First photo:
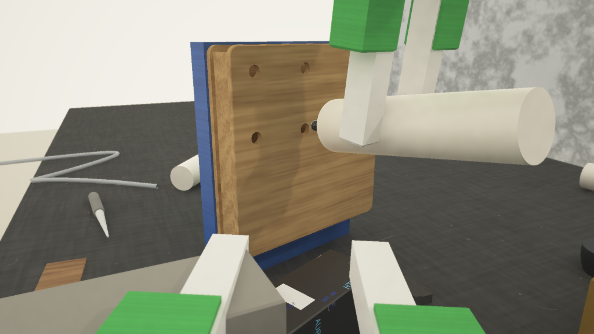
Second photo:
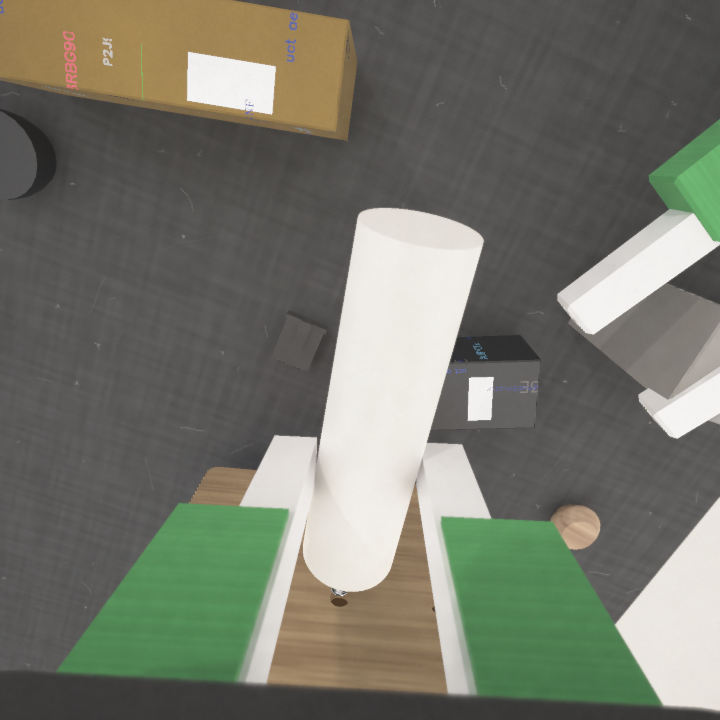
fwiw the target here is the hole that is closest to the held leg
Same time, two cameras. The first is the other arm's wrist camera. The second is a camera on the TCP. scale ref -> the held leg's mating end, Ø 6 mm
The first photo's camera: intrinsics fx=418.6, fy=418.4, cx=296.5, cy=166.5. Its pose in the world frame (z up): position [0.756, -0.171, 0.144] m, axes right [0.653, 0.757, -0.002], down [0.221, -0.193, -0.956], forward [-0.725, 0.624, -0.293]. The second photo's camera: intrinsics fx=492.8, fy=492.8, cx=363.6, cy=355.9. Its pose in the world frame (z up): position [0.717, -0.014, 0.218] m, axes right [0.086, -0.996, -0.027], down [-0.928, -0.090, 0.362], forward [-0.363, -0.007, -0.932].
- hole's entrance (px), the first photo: (305, 129)
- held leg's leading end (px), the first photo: (314, 125)
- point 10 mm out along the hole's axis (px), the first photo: (317, 132)
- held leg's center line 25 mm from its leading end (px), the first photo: (345, 125)
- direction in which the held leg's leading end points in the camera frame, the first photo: [-0.58, -0.08, 0.81]
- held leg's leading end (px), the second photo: (339, 588)
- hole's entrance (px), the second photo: (339, 598)
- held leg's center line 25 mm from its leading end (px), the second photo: (351, 536)
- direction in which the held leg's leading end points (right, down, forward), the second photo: [-0.16, 0.85, 0.50]
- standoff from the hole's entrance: 7.8 mm
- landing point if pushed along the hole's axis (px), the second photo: (337, 606)
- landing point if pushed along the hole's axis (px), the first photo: (305, 123)
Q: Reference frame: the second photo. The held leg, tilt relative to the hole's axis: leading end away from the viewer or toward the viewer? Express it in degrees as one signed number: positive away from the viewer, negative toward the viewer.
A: 9
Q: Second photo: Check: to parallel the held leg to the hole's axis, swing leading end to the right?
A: yes
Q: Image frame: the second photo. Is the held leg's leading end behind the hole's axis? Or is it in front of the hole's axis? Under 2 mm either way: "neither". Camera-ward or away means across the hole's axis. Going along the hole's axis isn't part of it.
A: in front
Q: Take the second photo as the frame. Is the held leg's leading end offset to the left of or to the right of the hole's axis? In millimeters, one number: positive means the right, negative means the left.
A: -0.3
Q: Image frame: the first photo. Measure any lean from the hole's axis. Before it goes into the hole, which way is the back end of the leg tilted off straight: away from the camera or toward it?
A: The back end is tilted 7° toward the camera.
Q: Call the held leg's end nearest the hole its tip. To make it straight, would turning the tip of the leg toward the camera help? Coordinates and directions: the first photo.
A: Yes
